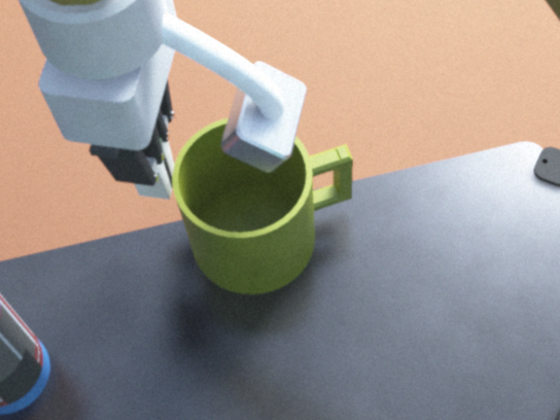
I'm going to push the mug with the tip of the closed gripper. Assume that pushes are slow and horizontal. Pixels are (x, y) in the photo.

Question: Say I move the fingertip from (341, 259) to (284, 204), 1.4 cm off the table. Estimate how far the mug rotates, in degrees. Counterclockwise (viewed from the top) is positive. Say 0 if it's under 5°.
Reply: 28
